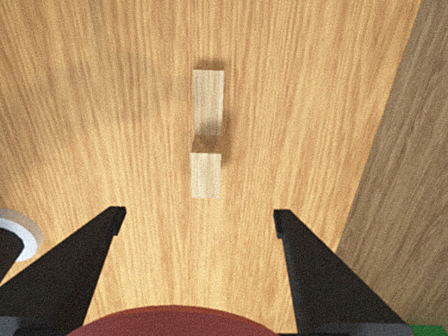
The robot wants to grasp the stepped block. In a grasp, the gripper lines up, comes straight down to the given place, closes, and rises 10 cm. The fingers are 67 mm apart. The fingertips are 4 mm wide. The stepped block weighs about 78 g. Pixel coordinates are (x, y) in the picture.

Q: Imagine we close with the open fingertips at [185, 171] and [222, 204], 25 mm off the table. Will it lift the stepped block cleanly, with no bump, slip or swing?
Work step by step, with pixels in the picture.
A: Way in: clear.
The fingers overlap it by 27 mm from their tips.
They meet a corner or a slope.
That's too steep for friction to hold.
Answer: No
